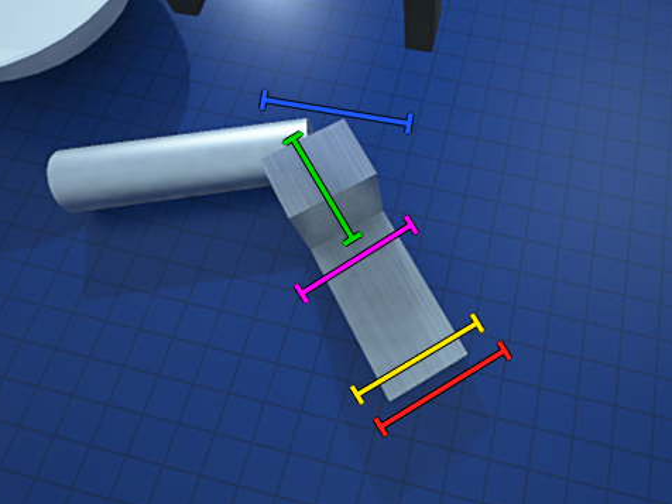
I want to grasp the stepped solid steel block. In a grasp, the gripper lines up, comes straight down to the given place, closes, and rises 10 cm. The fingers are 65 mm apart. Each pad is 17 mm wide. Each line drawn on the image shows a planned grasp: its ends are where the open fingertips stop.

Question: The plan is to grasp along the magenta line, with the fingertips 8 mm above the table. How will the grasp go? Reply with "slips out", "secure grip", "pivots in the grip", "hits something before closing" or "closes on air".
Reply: secure grip
